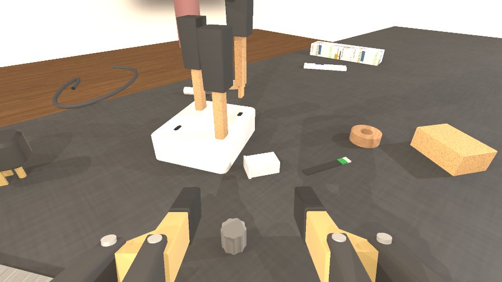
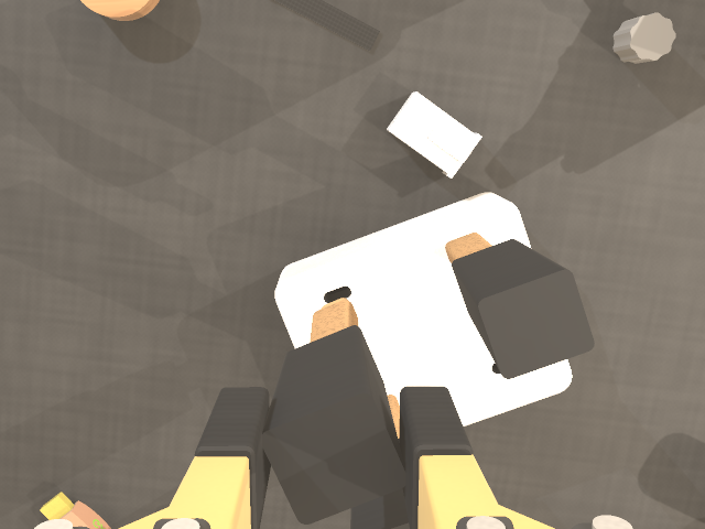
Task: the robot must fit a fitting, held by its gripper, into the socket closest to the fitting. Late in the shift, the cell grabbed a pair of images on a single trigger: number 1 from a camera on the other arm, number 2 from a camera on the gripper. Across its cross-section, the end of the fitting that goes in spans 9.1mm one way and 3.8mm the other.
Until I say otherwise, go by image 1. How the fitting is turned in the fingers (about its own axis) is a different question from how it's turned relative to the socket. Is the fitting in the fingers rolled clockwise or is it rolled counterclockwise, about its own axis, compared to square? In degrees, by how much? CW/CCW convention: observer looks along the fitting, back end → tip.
23° counterclockwise

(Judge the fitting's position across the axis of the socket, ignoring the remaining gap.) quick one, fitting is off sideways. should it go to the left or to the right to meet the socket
to the left

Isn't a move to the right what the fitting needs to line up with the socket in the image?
No

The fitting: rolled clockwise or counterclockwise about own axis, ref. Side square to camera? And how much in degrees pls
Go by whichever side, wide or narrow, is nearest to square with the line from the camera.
Can't tell exactly from this view: probably between 55° clockwise and 7° clockwise. A closer look or another angle would help.
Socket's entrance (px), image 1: (240, 114)
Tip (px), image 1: (241, 96)
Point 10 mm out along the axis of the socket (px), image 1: (239, 104)
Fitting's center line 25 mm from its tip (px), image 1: (240, 70)
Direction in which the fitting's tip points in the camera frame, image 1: [-0.01, 0.85, 0.53]
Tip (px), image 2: (335, 306)
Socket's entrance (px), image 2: (337, 295)
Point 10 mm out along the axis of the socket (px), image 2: (337, 303)
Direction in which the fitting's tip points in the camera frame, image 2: [-0.01, -0.20, 0.98]
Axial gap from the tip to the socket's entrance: 18.7 mm
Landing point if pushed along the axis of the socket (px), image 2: (335, 291)
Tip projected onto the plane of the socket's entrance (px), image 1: (241, 114)

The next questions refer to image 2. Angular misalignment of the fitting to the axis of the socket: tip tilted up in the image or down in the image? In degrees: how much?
0°
